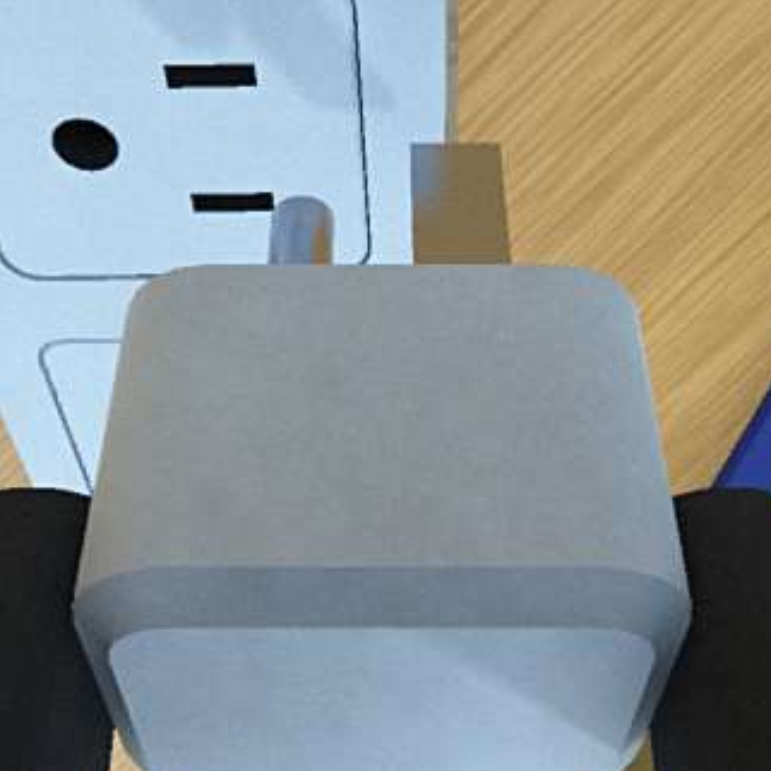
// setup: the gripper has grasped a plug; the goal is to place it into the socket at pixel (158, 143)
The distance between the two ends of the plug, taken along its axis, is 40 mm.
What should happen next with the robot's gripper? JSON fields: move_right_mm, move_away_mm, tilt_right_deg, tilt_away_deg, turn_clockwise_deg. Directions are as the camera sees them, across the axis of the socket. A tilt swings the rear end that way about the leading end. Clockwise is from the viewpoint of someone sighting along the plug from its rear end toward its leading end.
{"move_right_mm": -17.6, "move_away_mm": 3.3, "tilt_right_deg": -1, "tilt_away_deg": 0, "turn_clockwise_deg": -2}
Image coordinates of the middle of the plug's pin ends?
(381, 215)
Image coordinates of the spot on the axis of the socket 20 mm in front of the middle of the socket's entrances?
(119, 329)
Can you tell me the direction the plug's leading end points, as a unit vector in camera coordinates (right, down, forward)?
[0.00, -0.77, 0.64]
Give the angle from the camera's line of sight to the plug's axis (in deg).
42
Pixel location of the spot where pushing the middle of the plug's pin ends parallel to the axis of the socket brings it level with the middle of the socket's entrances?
(383, 141)
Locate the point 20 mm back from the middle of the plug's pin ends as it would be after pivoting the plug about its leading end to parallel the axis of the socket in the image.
(376, 427)
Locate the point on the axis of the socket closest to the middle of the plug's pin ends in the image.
(143, 217)
